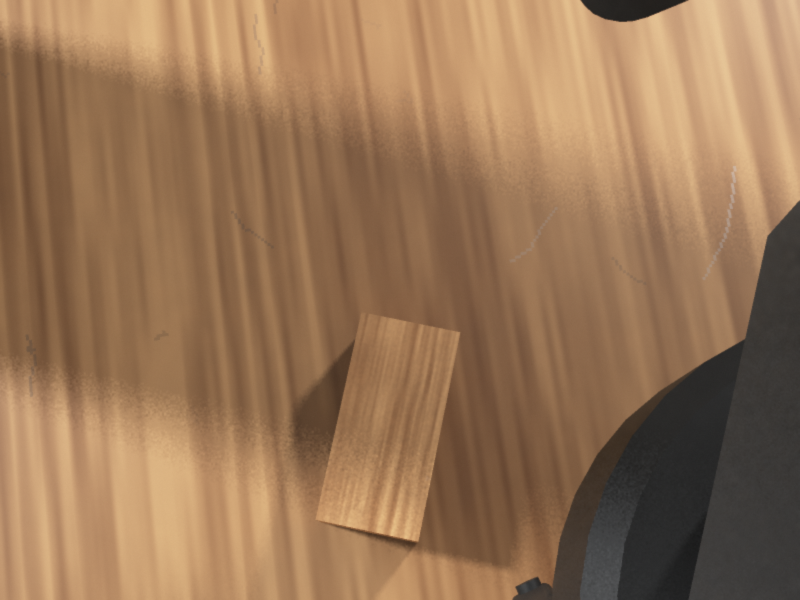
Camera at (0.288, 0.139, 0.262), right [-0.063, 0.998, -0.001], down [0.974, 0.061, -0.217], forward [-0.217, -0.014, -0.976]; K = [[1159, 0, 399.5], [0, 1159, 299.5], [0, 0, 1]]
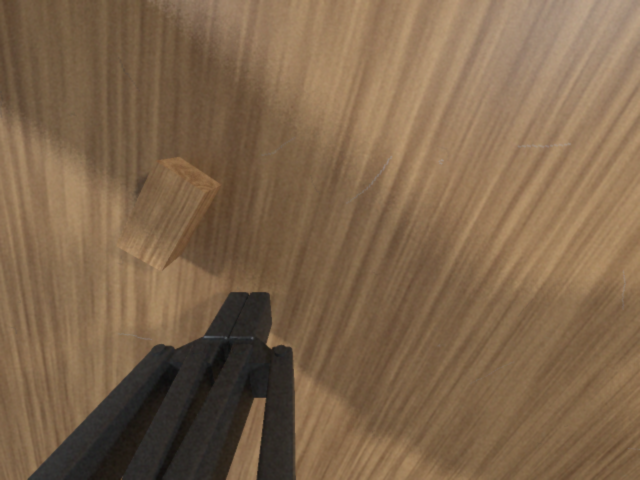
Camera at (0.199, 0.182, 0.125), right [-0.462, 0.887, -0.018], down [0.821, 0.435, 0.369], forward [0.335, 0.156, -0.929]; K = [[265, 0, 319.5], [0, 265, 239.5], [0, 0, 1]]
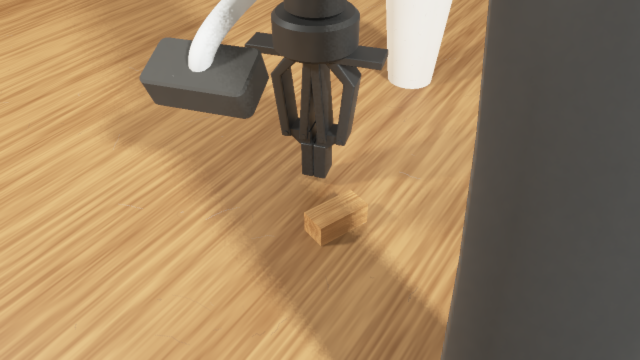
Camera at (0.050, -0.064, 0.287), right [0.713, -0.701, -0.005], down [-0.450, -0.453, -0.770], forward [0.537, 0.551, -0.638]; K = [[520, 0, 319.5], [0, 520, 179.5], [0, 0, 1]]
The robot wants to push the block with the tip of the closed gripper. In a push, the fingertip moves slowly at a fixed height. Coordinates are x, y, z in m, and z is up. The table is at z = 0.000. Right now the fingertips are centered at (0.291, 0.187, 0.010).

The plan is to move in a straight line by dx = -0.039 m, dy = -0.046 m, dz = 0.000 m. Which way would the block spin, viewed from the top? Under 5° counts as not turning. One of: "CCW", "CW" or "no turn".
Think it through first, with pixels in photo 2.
The push goes from (251, 308) to (188, 204).
In photo 2, it goes mostly up.
The center of mass is at (170, 214).
The push's line passes right of the center of mass.
Pushing up, right of the center of mass, turns it counterclockwise.
Answer: CCW
